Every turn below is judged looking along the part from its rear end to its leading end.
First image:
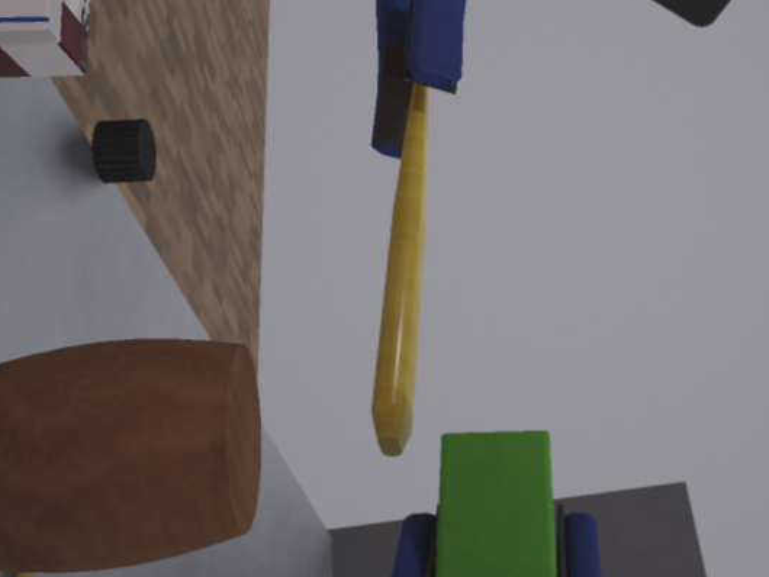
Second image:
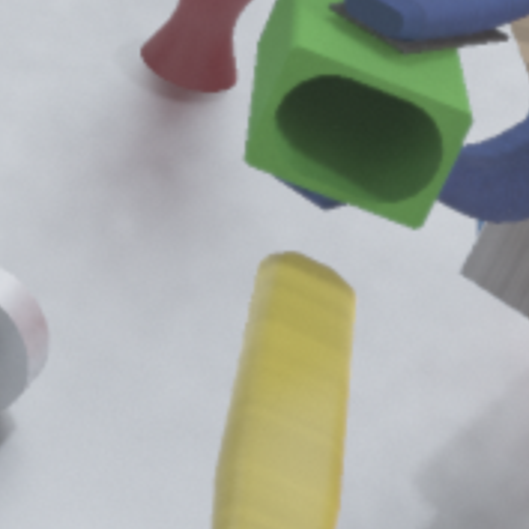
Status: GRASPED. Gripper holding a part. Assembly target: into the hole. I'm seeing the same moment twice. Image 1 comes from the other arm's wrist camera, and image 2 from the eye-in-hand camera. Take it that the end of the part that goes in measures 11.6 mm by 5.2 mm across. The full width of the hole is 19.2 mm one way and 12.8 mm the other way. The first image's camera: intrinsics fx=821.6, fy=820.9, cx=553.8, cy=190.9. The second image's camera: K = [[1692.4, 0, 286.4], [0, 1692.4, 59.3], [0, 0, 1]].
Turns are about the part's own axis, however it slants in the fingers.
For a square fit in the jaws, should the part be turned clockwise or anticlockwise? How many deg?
anticlockwise, 26 degrees
